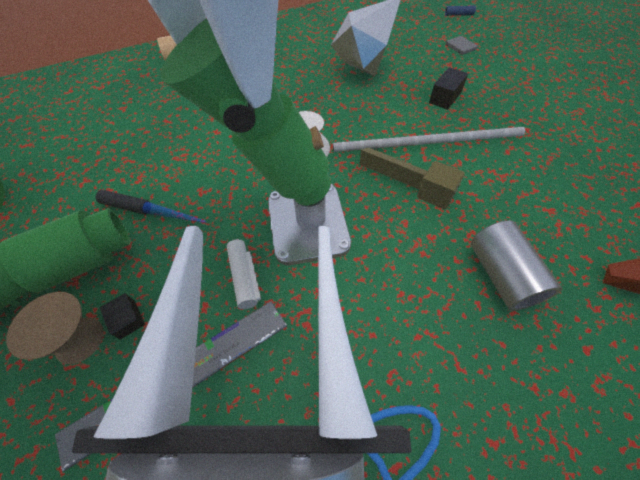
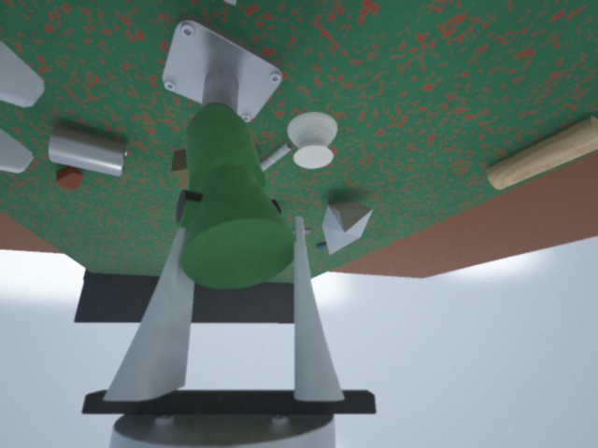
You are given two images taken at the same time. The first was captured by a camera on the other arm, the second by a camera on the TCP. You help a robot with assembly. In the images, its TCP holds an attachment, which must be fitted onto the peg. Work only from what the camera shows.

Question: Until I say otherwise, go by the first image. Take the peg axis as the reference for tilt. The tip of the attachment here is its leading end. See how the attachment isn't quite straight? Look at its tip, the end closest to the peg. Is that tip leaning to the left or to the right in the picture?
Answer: Right
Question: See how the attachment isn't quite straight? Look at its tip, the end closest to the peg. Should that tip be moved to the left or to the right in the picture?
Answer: Left
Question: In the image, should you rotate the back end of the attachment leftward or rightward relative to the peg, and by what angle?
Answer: Rightward, 24°
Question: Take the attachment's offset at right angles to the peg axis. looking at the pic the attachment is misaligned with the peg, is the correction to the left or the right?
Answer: to the left
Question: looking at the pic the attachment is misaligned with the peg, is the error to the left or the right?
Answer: to the right
